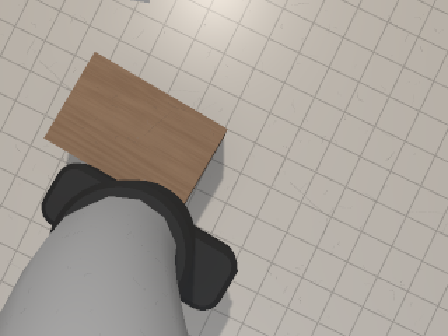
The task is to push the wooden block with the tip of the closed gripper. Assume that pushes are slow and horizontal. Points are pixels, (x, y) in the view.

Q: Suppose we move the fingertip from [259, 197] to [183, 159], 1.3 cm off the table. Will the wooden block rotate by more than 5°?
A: No.

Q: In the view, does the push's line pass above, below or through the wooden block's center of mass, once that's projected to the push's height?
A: Through it

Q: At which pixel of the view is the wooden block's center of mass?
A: [141, 137]

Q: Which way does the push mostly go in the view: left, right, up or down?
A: left
